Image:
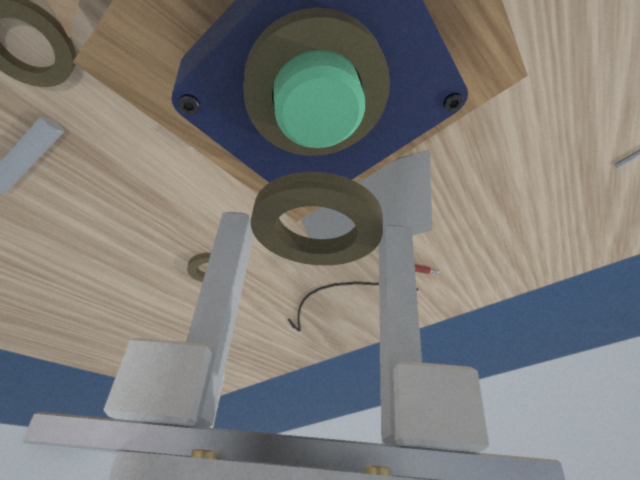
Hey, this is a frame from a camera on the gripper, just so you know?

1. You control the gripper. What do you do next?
Tilt the grasped ring's back end 11° to the right and 4° toward the viewer, pivoting on its leading end. Move the grasped ring 5.9 mm to the right and 31.8 mm toward the viewer. Then slide it straight on.
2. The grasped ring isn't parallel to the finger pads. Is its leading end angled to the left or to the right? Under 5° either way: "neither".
neither
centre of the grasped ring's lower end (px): (317, 216)
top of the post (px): (321, 114)
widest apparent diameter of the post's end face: 77 px
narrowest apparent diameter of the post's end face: 68 px
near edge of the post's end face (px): (316, 78)
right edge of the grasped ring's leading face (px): (382, 215)
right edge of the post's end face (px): (359, 108)
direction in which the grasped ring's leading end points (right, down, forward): [0.08, -0.83, 0.56]
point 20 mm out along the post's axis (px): (330, 162)
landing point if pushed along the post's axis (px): (315, 199)
